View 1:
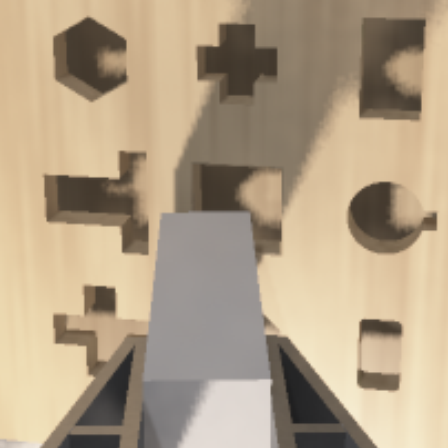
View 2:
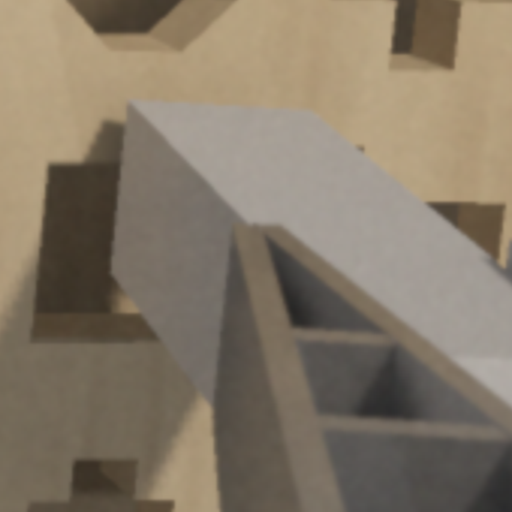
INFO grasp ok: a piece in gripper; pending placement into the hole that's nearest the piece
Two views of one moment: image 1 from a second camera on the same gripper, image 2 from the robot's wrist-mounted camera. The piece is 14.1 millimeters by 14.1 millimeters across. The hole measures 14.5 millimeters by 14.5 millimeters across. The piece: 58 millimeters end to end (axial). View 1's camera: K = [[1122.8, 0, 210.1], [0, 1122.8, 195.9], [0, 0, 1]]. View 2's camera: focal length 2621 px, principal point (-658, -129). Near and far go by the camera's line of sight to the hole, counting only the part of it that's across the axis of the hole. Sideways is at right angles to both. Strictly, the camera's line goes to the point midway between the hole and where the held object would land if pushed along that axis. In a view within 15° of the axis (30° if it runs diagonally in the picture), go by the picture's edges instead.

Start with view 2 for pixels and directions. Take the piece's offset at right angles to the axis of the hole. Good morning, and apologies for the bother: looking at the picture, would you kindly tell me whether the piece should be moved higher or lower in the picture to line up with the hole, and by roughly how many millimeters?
Lower, by 7.6 mm

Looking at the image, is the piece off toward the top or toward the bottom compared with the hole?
It's off toward the top of the image.

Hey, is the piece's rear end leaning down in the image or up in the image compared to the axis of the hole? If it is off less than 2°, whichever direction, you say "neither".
down

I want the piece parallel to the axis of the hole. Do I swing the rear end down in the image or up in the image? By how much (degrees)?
6° up

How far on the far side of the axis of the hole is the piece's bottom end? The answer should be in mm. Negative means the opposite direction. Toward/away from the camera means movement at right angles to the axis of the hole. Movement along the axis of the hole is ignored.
0.6

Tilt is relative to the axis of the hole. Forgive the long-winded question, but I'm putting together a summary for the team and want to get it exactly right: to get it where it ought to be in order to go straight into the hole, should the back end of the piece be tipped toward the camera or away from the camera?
Away
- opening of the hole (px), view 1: (236, 209)
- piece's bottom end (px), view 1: (205, 253)
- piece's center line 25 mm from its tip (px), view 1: (206, 317)
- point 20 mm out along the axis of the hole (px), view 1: (211, 253)
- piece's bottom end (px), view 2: (209, 192)
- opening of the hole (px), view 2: (126, 252)
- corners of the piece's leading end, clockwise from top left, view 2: (127, 99), (310, 110), (291, 284), (110, 272)
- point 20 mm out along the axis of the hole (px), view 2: (248, 336)
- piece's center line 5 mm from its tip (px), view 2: (227, 210)
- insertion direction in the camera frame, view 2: [-0.15, -0.16, 0.97]
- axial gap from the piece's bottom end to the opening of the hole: 4.3 mm
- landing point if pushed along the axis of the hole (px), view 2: (184, 176)
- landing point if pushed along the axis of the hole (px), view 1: (211, 244)
